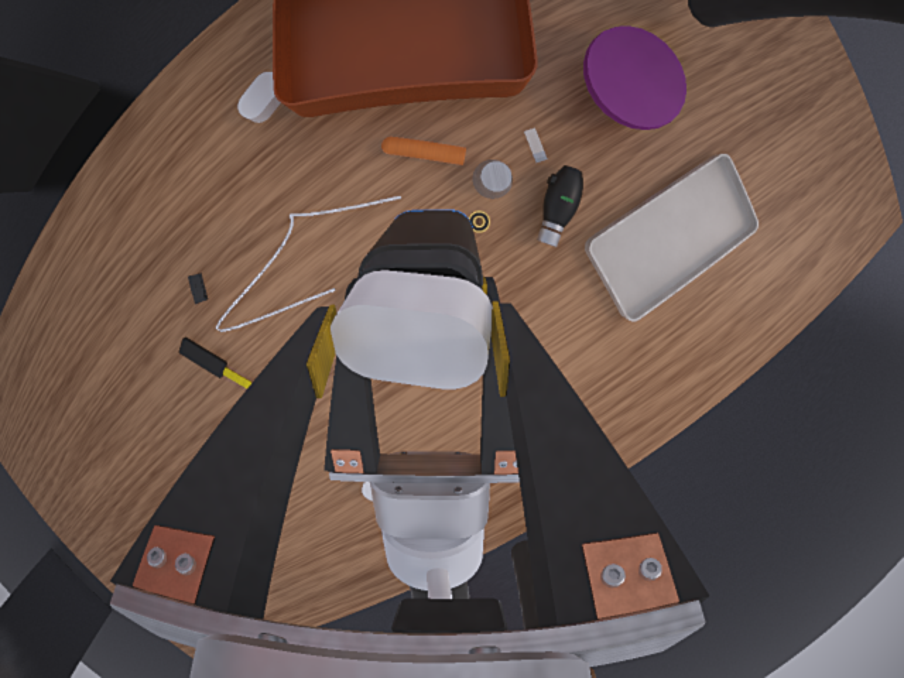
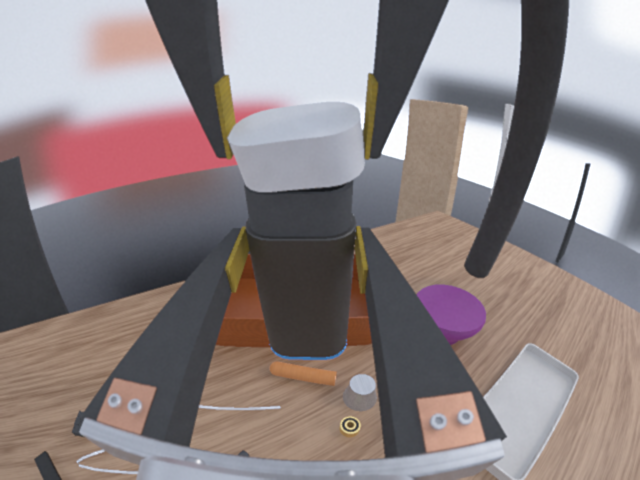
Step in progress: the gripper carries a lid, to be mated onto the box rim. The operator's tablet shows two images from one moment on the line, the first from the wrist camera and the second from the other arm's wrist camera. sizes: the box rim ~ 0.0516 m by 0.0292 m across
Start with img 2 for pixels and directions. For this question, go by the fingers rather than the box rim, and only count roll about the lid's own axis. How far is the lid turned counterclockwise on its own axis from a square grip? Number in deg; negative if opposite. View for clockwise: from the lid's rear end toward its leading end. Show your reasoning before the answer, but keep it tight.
Across its leading end, its midline runs from [245, 173] to [364, 161]
Square in the fingers, that would run from [245, 175] to [364, 159]
So it's rolled about 3° clockwise
Final answer: -3
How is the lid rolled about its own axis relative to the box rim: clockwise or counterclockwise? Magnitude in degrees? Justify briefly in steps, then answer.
Across its leading end, its midline runs from [245, 173] to [364, 161]
Matched to the box rim, that would run from [245, 175] to [364, 159]
So it's rolled about 4° clockwise
Final answer: clockwise, 4 degrees
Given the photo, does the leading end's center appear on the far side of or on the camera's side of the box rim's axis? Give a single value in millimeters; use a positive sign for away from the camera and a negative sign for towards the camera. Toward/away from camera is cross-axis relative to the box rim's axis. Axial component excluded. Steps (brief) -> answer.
Img 2: leading end at [302, 166], box rim at [298, 179]
Img 1: leading end at [420, 311], box rim at [415, 298]
Let g be the gap along the axis, d the offset away from img 2's camera, and s the offset to the right in img 2
s ≈ 2.3 mm
In img 2 it looks 5.9 mm out along the axis: 0.91 g + 0.41 d = 5.9
In img 1 it looks 4.3 mm out along the axis: 0.36 g - 0.88 d - 0.32 s = 4.3
Solving: g = 7.7 mm, d = -2.6 mm
Final answer: -2.6
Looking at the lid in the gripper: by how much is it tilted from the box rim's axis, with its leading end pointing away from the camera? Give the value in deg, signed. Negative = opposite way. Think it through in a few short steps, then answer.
If it were straight, the lid would be seen about 68° from end-on
It's seen about 57° from end-on
Its rear end leans 68 - 57 = 11° towards the camera, so its leading end points away from the camera
Final answer: +11
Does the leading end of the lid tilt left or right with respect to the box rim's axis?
right
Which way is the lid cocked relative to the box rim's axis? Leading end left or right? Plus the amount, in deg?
right, 9 degrees
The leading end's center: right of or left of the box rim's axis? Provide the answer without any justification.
right
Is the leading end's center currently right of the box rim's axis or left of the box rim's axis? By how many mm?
right, 2.3 mm
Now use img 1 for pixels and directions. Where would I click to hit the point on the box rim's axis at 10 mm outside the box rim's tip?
[413, 307]
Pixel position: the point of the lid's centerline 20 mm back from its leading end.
[408, 343]
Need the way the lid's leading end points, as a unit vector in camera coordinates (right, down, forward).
[0.13, -0.62, 0.77]
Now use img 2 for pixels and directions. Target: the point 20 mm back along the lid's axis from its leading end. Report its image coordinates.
[294, 128]
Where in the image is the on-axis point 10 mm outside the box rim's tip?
[297, 160]
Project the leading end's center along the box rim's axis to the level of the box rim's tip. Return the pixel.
[303, 181]
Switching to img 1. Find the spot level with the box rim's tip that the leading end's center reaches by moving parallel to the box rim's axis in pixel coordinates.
[421, 303]
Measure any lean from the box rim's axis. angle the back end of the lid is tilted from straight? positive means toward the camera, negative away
-14°
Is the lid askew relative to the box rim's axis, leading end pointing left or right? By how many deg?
right, 5 degrees
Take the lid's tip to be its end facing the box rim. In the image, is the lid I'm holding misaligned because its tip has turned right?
Yes
